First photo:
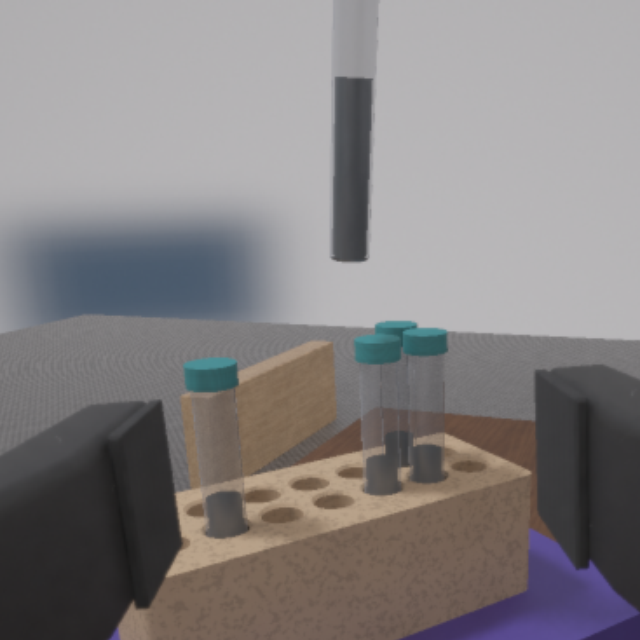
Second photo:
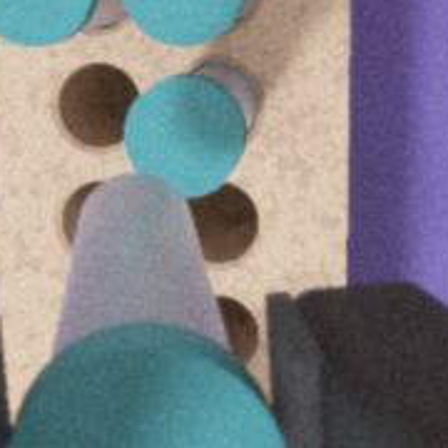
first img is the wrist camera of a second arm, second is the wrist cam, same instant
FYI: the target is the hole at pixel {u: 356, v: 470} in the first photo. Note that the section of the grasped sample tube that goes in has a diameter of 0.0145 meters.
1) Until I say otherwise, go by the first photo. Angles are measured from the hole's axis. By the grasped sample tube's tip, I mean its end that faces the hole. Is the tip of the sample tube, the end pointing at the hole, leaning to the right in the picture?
No

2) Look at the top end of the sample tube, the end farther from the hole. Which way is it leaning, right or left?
Right

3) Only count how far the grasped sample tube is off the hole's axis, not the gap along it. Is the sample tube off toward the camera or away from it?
toward

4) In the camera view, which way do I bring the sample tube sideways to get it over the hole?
To the left

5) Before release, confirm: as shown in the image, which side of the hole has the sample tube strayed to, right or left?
Right

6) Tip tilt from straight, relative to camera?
7° away from the camera.

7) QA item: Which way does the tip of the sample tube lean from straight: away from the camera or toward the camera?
The tip leans 7° away from the camera.
